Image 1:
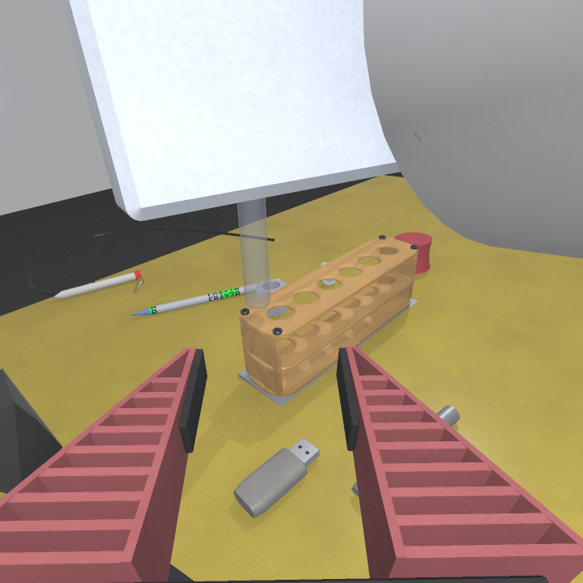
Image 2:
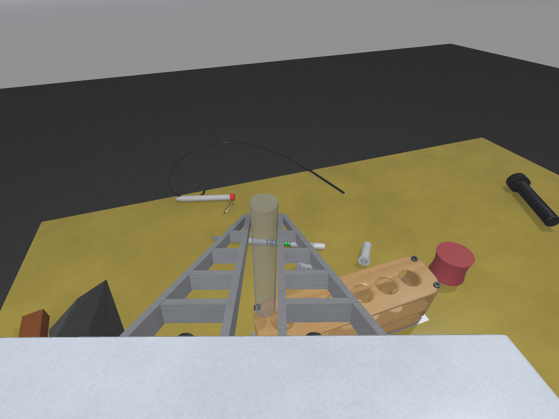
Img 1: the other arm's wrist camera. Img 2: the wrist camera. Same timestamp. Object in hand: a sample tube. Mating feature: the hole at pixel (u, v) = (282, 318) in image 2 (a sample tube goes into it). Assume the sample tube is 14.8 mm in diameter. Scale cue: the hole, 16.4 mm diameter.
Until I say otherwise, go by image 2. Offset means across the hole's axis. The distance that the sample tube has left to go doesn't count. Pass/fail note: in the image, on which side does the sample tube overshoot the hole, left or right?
Left
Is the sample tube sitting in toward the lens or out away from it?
out
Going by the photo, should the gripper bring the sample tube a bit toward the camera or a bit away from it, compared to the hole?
A bit toward the camera, 3.0 mm.
